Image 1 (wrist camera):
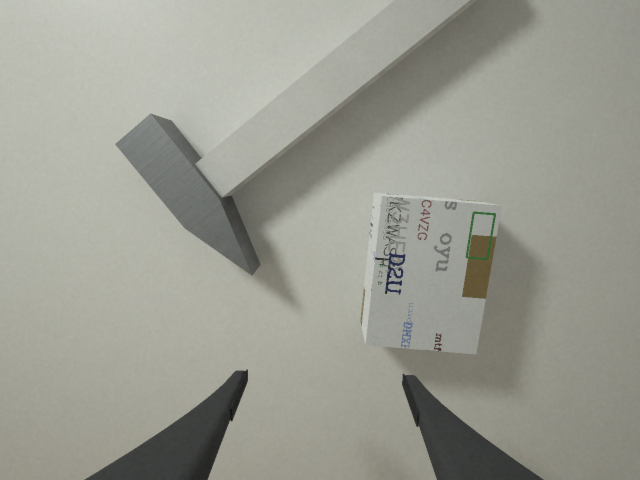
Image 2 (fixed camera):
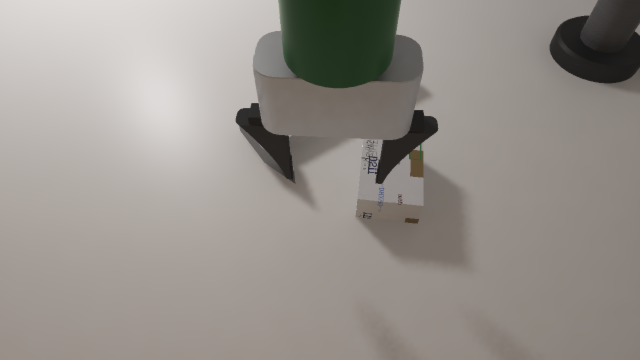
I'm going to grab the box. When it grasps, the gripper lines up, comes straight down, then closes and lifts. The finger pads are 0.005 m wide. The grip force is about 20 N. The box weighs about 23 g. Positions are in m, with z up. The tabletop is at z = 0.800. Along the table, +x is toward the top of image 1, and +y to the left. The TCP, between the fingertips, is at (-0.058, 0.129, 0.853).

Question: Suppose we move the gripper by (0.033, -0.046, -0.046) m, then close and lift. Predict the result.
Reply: It's held firmly, and lifts cleanly.

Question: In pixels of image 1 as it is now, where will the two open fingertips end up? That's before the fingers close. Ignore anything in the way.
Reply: (357, 263) and (479, 266)
